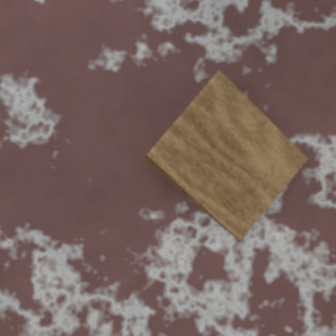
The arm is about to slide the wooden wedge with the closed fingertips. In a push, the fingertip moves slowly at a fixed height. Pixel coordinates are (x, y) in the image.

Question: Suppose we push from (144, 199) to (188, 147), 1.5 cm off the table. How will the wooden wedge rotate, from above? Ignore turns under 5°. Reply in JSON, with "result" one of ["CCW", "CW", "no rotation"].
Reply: {"result": "CW"}
